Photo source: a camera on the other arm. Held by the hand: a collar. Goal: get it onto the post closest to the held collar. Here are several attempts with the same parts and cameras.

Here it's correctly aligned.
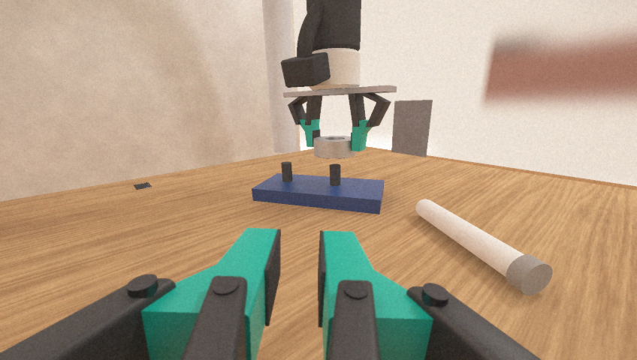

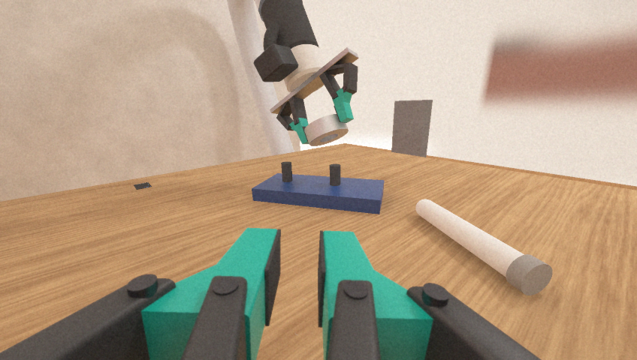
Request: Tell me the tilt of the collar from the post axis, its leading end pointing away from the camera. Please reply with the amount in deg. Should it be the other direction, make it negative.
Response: -23
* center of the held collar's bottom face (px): (329, 138)
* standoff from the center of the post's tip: 31 mm

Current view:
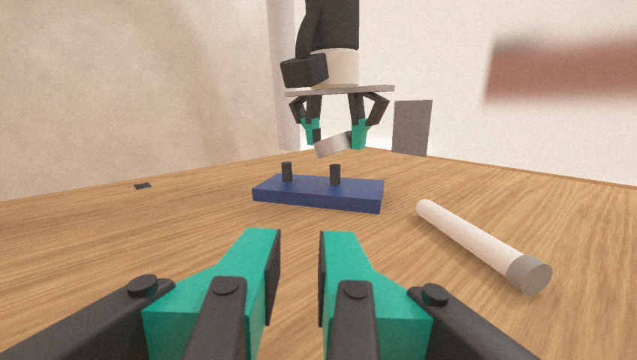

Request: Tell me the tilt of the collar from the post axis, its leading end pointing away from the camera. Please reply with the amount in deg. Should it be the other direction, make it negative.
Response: -11
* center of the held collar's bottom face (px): (337, 152)
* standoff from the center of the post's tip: 15 mm

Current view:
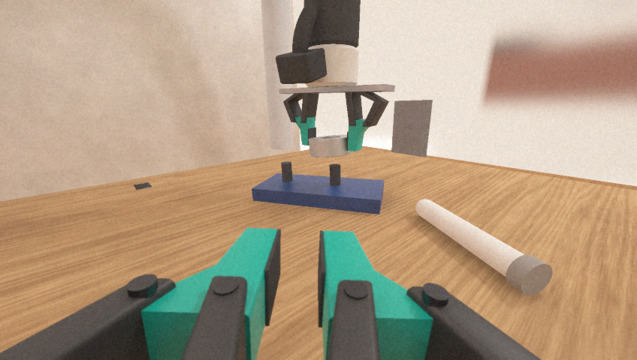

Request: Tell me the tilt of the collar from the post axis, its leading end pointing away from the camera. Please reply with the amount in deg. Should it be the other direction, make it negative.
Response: -2
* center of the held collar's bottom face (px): (331, 153)
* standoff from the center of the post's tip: 16 mm

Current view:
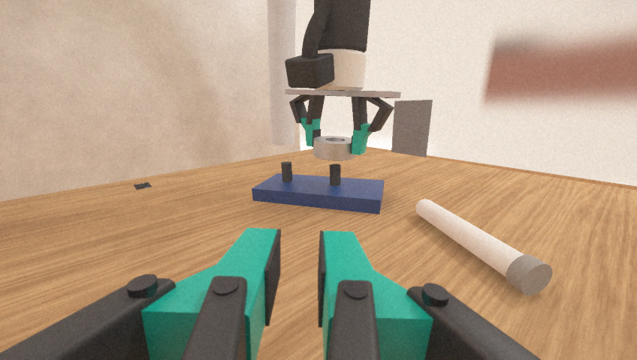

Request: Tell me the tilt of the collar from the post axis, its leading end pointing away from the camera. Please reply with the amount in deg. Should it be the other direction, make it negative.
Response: 2
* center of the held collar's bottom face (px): (334, 155)
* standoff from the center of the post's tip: 13 mm

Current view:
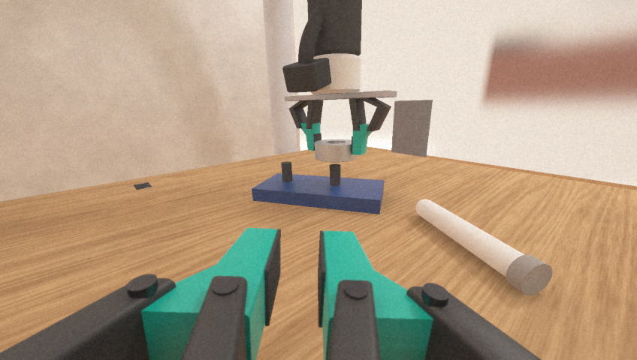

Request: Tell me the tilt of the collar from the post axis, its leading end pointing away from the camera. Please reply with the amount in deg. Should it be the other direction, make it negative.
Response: 0
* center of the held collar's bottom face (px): (335, 157)
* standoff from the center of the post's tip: 9 mm

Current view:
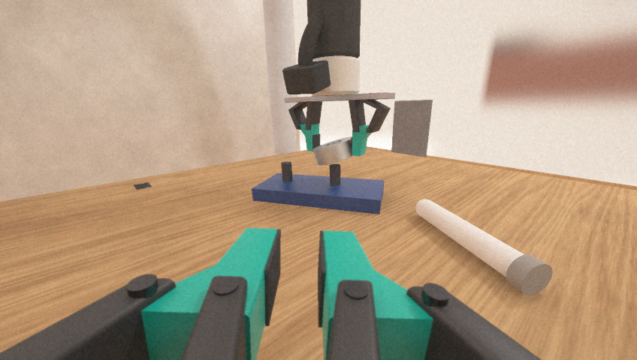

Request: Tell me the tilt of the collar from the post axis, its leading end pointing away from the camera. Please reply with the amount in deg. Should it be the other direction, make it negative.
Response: -2
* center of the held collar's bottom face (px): (337, 158)
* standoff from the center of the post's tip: 8 mm

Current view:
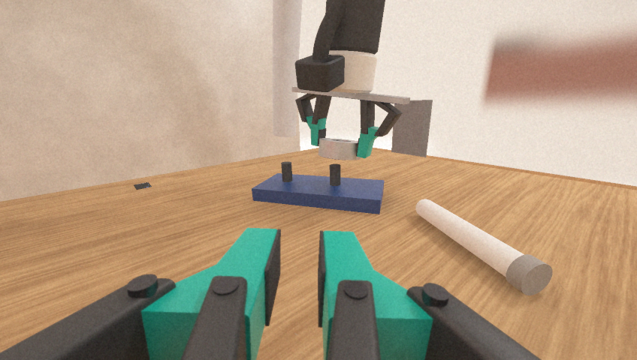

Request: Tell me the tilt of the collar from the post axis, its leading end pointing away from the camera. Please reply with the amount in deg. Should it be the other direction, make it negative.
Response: -4
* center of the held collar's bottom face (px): (339, 156)
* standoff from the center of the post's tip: 11 mm
